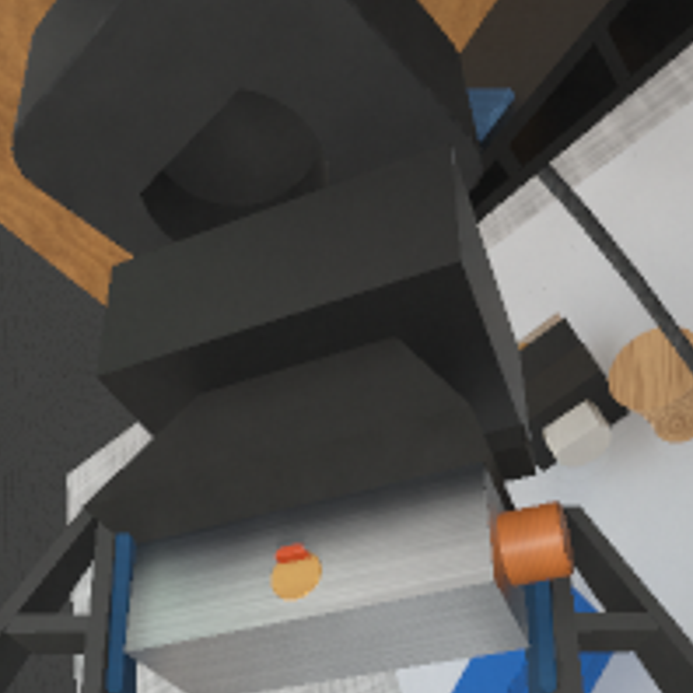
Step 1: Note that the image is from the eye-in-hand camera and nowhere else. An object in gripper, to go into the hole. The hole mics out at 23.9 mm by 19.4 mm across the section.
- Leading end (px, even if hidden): (326, 233)
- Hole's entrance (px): (233, 182)
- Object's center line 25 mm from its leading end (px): (326, 398)
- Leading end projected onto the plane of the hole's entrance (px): (321, 173)
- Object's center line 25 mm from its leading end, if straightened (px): (338, 388)
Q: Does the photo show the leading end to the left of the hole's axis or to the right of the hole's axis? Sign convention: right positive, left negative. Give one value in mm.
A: 11
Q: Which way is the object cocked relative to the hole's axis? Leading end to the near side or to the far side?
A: Near side
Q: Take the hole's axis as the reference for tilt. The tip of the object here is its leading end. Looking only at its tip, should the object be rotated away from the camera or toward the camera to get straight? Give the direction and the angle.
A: Away from the camera, 3°
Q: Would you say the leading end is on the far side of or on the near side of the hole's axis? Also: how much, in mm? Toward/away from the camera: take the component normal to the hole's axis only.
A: 1 mm to the near side
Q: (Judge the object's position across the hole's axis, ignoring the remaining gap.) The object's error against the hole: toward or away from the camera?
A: Toward
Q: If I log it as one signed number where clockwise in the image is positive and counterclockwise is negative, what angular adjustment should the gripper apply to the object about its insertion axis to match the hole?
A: -20°
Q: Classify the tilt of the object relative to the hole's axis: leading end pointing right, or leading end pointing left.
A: Right
